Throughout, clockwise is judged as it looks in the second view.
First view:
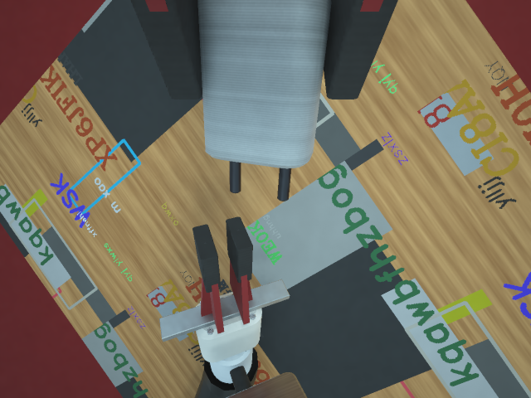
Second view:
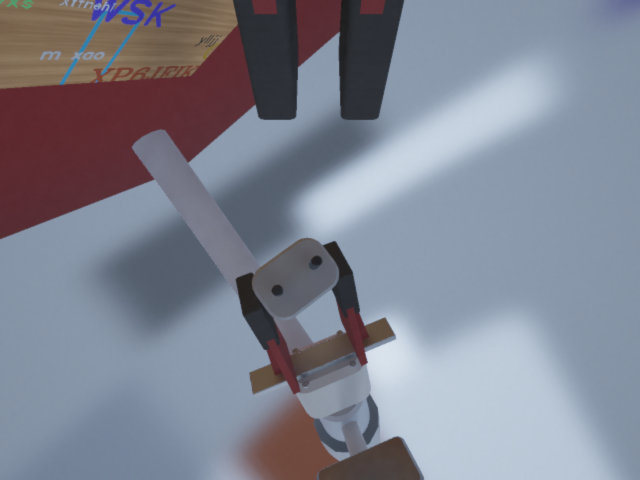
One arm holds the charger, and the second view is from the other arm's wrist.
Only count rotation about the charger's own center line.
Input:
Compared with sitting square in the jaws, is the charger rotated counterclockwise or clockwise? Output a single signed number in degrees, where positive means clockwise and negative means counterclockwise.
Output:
-16
